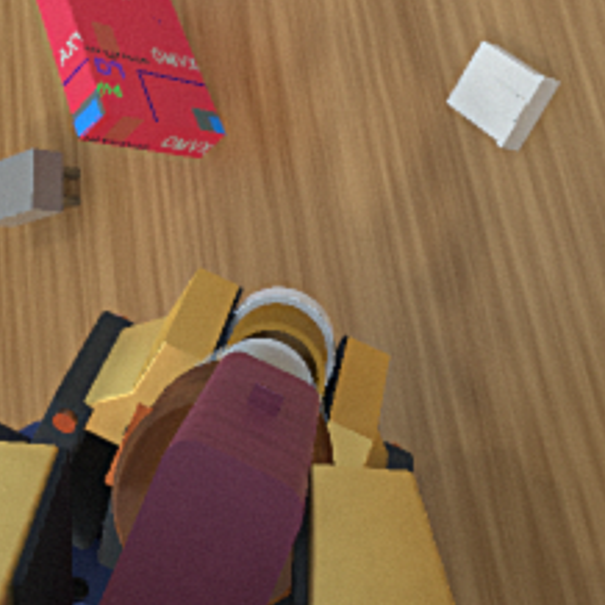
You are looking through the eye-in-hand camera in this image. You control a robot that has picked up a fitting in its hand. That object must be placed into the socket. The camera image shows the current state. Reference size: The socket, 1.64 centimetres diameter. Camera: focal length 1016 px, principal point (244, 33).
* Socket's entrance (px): (271, 377)
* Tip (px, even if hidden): (261, 390)
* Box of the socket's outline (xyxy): [225, 329, 318, 424]
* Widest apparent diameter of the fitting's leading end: 103 px
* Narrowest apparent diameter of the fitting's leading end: 98 px
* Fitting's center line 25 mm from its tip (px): (242, 441)
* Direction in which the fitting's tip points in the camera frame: [0.12, 0.09, 0.99]
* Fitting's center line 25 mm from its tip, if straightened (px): (245, 448)
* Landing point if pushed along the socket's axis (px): (272, 349)

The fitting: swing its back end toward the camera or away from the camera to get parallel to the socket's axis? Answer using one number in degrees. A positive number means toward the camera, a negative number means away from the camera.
-1.6

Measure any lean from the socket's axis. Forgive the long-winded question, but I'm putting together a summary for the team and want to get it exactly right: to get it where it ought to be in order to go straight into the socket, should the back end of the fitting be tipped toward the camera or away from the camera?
Away

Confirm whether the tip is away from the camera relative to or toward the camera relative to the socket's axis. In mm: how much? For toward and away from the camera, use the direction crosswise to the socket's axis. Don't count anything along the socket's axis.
Toward, 4.7 mm

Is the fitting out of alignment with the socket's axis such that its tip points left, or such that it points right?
Right

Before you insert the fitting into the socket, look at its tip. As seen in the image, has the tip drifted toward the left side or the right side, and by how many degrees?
The right side, 1.6 degrees
